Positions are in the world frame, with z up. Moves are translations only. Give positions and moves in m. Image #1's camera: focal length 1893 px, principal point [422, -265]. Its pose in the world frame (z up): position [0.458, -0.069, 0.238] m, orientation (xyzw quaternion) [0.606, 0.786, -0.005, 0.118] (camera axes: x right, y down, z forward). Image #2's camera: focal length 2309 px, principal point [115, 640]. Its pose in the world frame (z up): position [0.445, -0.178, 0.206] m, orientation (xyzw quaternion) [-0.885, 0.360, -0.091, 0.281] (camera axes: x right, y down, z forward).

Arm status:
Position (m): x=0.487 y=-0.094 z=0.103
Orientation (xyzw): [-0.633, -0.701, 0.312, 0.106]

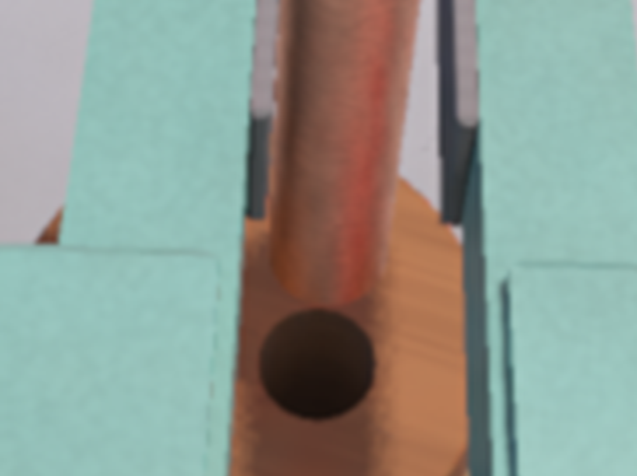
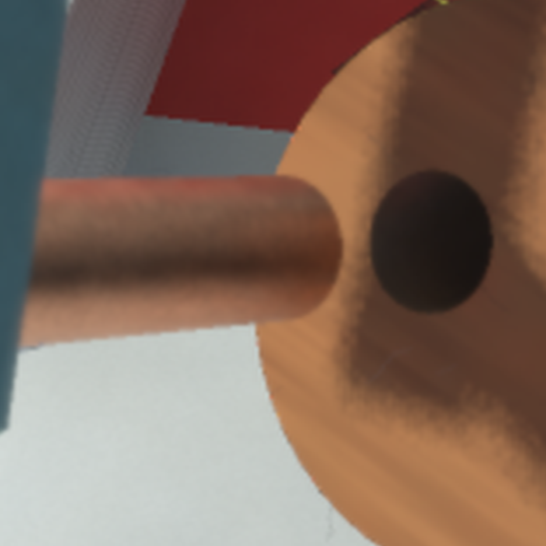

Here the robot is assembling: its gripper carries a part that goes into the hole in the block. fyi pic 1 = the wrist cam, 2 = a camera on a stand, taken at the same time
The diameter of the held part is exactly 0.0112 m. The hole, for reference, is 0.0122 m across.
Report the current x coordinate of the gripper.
0.487
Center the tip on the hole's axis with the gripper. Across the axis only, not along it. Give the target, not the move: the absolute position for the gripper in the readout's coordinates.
x=0.487 y=-0.094 z=0.103
